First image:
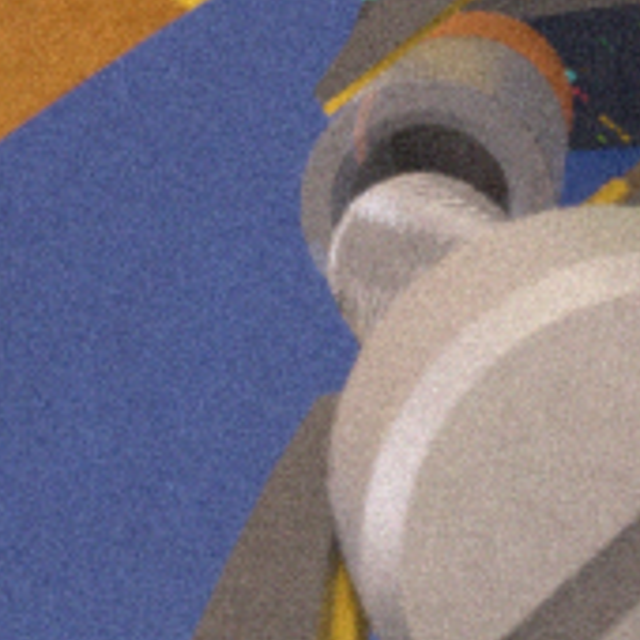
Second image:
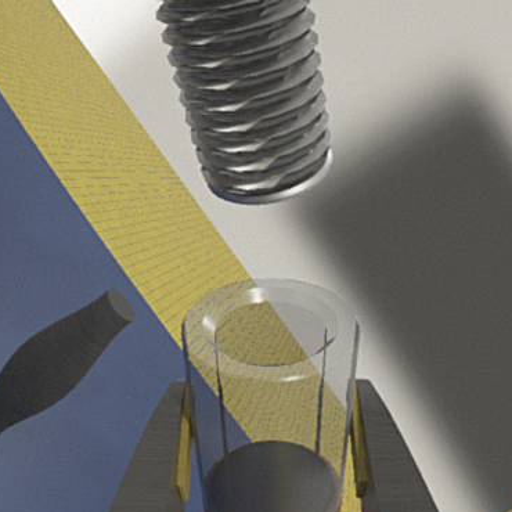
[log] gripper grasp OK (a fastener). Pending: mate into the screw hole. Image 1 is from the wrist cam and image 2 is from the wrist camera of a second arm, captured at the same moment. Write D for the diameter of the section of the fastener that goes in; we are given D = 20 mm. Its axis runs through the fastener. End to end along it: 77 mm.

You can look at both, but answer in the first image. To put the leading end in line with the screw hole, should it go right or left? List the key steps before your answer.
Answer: Leading end at (417, 261), screw hole at (427, 208)
Gap along the axis ≈ 29.9 mm
Pushed straight in, it lands at (444, 200)
Its miss has a component of 17.0 px right
Scale that way ≈ 8.04 px/mm
Offset = 17.0 / 8.04 = 2.1 mm
Answer: left
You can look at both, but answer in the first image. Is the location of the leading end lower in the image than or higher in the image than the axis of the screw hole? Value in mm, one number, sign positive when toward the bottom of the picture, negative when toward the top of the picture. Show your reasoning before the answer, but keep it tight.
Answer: Leading end at (417, 261), screw hole at (427, 208)
Gap along the axis ≈ 29.9 mm
Pushed straight in, it lands at (444, 200)
Its miss has a component of 7.4 px toward the top of the picture
Scale that way ≈ 7.96 px/mm
Offset = 7.4 / 7.96 = 0.9 mm
Answer: -0.9
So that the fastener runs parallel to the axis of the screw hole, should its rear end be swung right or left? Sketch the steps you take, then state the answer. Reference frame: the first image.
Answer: Leading end at (417, 261)
50 mm back along its center line: (543, 411)
If it were straight, that would be at (348, 425)
The difference has a component of 192.2 px right
At about 12.63 px/mm, that's 192.2 / 12.63 = 15.2 mm
Its rear end leans asin(15.2 / 50) = 18° that way, so its leading end points left
Answer: left
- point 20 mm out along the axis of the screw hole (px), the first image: (409, 248)
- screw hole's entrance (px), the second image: (270, 322)
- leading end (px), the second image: (269, 168)
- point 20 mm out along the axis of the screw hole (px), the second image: (271, 220)
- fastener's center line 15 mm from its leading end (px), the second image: (250, 81)
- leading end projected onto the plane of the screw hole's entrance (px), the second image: (267, 329)
